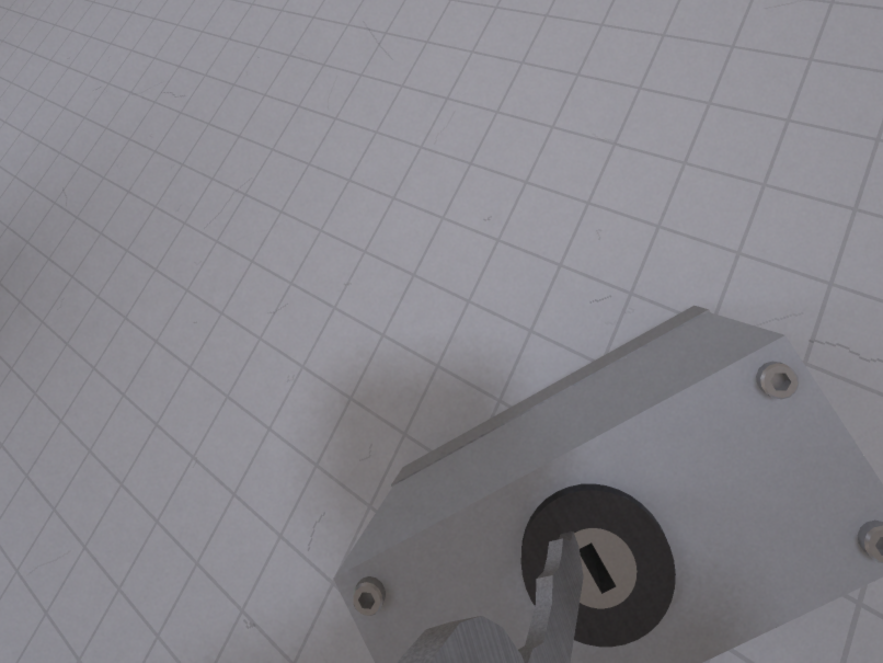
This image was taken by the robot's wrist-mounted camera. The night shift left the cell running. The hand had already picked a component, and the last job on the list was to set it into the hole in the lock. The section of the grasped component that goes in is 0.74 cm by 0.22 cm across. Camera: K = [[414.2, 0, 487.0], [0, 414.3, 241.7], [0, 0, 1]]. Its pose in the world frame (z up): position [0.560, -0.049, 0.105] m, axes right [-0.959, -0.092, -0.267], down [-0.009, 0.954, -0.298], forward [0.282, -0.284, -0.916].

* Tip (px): (569, 540)
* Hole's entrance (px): (596, 567)
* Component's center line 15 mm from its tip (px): (553, 607)
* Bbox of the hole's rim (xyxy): [577, 542, 616, 593]
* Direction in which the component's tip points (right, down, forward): [0.32, 0.12, 0.94]
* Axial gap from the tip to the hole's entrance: 7.4 mm
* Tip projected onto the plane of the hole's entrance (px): (566, 512)
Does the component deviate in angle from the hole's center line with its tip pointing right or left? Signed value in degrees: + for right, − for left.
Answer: +11
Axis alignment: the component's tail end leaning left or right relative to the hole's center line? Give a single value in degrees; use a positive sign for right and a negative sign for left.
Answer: -11
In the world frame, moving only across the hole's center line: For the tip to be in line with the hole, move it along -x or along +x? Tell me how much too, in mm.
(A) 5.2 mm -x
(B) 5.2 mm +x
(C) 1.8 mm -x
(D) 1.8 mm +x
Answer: A
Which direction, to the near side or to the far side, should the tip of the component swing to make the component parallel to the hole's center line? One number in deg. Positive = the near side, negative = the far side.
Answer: +6
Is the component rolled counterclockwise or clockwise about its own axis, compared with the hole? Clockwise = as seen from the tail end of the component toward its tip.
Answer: Clockwise
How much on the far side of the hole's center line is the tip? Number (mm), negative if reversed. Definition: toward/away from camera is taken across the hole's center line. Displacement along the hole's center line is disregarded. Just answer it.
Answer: -9.7
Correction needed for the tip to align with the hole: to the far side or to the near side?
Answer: Far side
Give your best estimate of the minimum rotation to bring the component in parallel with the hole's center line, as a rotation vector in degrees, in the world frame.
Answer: [-4, -11, 2]
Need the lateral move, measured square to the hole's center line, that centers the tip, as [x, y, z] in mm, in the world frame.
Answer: [-5.2, 8.4, -3.1]
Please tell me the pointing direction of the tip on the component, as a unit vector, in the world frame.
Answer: [-0.04, -0.18, -0.98]
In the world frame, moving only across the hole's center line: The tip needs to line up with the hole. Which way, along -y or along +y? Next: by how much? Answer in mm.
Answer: 8.4 mm +y
